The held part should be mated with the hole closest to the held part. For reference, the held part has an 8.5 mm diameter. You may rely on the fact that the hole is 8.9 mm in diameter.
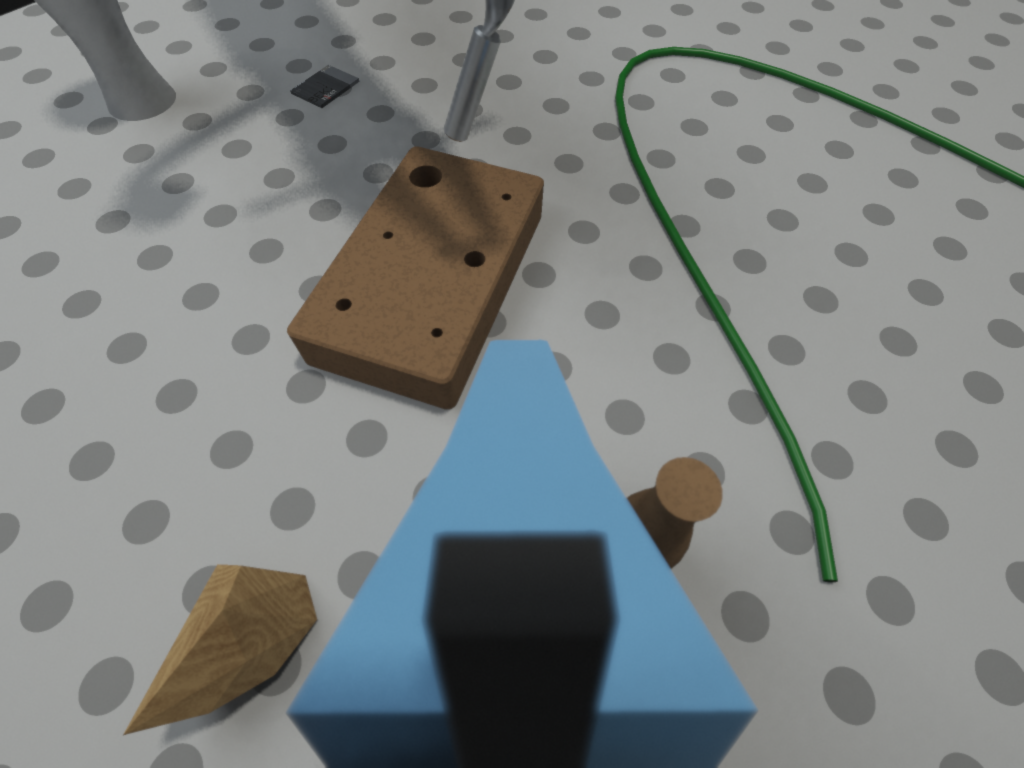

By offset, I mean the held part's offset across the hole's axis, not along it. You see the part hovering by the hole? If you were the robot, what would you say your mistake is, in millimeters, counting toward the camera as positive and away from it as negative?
-8.2 mm
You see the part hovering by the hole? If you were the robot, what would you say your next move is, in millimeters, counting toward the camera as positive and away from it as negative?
+8.2 mm
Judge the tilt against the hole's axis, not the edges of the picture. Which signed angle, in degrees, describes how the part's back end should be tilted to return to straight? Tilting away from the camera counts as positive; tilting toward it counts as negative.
-7°
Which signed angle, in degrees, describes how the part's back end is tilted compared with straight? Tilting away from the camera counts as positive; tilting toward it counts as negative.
+7°
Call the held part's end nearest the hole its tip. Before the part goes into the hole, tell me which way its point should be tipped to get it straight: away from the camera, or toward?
Away
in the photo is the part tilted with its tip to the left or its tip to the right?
left
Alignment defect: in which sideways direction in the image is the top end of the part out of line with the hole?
Right
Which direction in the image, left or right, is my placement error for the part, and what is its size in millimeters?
Left, 3.5 mm
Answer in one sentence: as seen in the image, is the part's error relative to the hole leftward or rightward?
Its error is leftward.
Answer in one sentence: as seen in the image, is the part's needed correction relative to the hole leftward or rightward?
Its needed correction is rightward.
